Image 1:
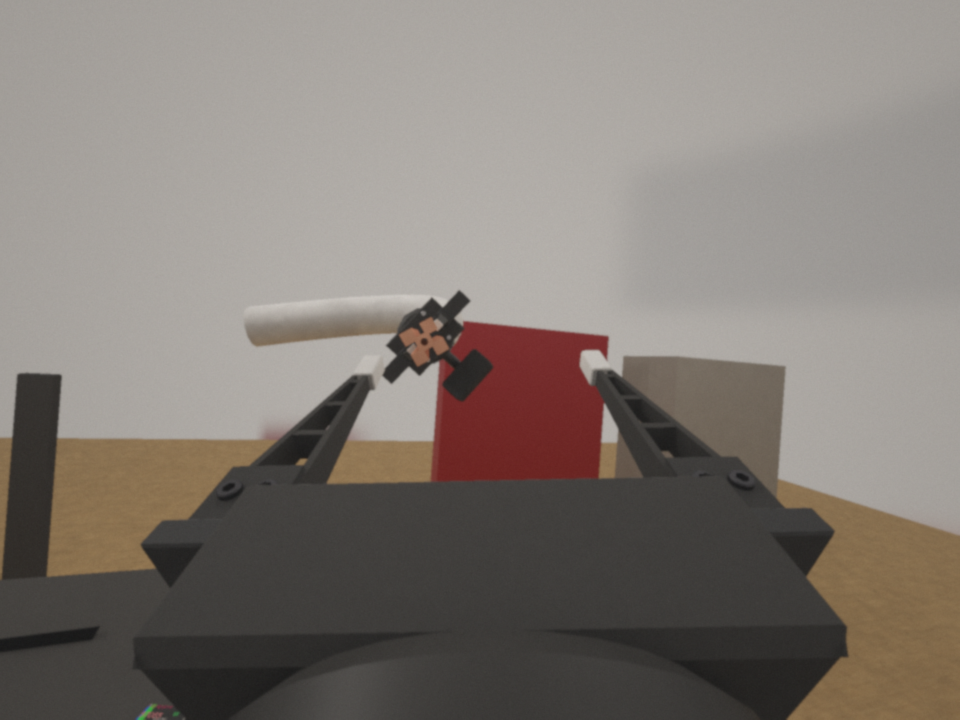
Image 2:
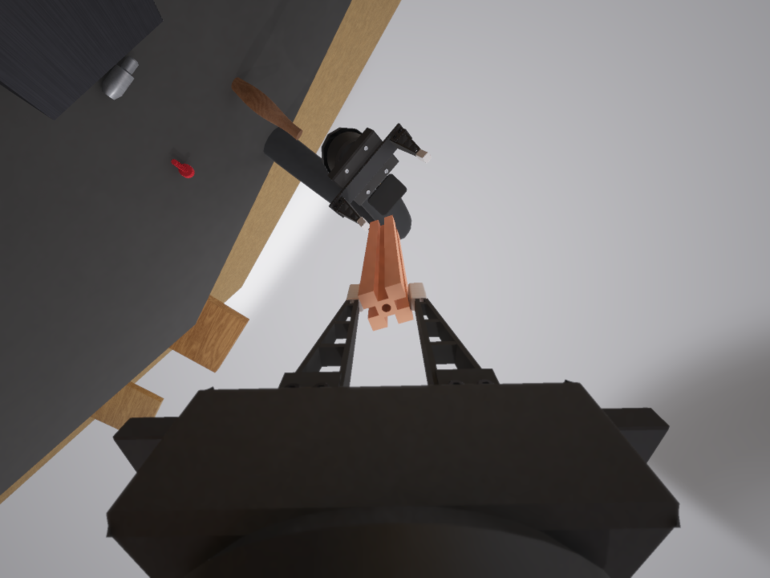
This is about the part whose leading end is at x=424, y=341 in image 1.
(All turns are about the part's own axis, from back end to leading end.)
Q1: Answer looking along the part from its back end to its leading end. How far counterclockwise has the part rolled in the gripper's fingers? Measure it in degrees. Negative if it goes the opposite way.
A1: 17
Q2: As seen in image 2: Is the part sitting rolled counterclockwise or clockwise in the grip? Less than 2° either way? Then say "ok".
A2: counterclockwise
